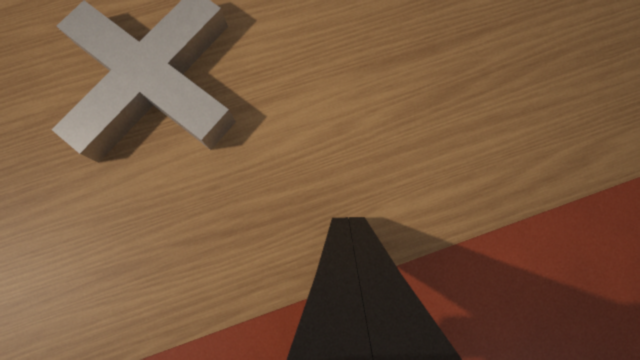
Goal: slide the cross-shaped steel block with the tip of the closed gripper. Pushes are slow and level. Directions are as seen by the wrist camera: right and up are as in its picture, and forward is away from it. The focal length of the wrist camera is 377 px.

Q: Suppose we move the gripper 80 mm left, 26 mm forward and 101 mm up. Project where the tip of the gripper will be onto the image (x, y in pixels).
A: [179, 11]

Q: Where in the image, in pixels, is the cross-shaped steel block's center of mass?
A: [146, 74]

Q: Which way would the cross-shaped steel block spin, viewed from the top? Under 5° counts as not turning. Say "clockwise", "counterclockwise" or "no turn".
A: counterclockwise

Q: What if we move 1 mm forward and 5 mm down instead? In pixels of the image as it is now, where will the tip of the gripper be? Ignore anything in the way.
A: [347, 235]

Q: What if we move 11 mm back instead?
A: [350, 227]
